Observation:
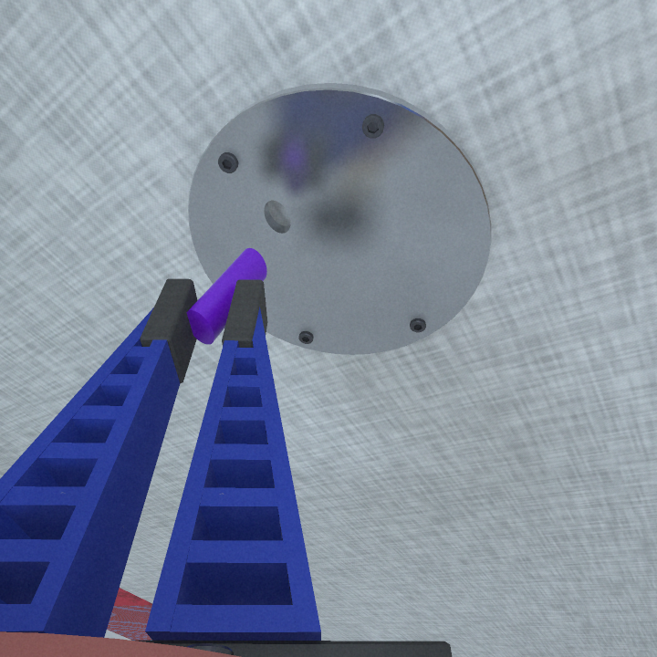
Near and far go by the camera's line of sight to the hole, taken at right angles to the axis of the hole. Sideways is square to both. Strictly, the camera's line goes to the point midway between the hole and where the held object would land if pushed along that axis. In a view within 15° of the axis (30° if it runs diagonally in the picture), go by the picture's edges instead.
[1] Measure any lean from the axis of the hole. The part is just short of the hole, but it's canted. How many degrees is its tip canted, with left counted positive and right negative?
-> -12°

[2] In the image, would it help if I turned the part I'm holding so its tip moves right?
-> No

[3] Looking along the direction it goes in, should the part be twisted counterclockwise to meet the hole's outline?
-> Yes.

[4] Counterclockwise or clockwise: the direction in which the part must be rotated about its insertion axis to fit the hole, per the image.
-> counterclockwise

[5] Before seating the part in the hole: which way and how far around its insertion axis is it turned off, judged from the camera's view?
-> clockwise 18°

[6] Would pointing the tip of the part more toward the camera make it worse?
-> Yes
